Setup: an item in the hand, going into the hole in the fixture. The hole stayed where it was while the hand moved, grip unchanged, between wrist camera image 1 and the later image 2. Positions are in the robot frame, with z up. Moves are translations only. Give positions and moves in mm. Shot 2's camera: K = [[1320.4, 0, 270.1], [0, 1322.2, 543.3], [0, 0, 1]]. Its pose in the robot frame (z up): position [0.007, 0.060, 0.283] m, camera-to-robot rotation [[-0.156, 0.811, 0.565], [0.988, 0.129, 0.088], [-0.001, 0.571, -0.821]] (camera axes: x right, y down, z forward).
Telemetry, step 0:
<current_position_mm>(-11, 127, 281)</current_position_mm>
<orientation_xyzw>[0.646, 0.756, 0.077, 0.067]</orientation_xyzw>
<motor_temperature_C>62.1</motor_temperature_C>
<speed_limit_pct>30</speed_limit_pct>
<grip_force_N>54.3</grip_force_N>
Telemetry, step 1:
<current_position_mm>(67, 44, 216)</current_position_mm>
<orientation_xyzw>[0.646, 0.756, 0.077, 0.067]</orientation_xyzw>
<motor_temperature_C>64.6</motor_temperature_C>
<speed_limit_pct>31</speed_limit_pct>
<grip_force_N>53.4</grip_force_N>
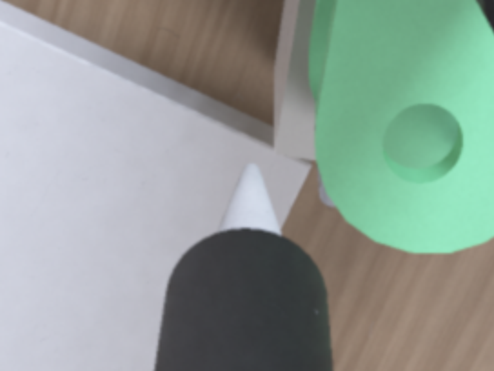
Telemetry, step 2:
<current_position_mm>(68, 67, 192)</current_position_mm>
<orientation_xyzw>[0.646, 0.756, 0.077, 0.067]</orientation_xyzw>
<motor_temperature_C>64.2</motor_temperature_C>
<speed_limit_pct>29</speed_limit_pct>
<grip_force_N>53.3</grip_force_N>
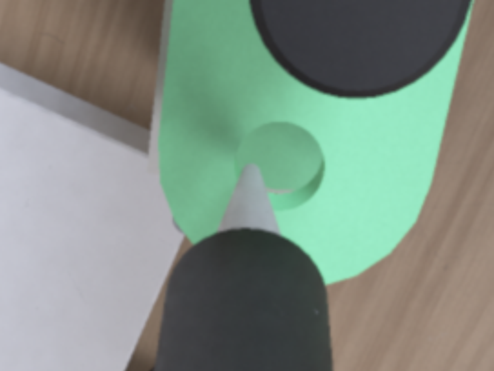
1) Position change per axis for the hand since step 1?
(1, 23, -24)
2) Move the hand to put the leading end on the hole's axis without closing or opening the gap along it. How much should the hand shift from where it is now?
(0, 4, 0)
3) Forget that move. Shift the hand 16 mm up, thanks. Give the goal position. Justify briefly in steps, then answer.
Now at (68, 67, 192)
Move by (0, 0, 16)
x: 68 + 0 = 68
y: 67 + 0 = 67
z: 192 + 16 = 208
So: (68, 67, 208)
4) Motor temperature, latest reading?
64.2 C
